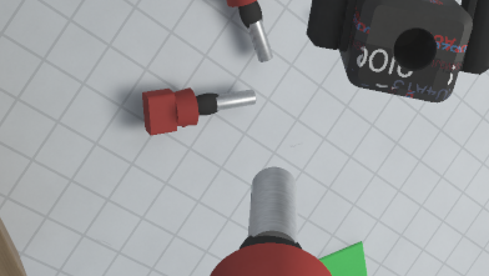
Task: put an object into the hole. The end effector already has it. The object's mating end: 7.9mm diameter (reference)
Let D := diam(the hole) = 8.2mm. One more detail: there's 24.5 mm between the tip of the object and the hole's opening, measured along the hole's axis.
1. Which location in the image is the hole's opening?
(414, 49)
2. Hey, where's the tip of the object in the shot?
(274, 185)
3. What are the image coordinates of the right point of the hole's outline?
(434, 43)
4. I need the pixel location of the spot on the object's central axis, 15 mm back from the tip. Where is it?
(272, 231)
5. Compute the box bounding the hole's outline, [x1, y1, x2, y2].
[393, 29, 435, 69]
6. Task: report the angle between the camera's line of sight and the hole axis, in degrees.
18
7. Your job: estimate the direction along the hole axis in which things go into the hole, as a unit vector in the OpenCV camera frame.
[-0.03, -0.39, 0.92]
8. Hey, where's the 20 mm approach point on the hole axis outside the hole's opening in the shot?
(433, 79)
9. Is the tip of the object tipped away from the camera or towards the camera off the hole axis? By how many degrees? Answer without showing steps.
4 degrees towards
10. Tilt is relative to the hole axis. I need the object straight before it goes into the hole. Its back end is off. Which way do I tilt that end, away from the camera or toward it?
Toward the camera.
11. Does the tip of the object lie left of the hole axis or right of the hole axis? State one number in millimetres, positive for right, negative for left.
-32
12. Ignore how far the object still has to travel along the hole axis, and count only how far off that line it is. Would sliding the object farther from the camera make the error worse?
Yes
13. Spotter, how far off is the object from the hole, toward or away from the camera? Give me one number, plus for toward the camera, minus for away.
-9 mm
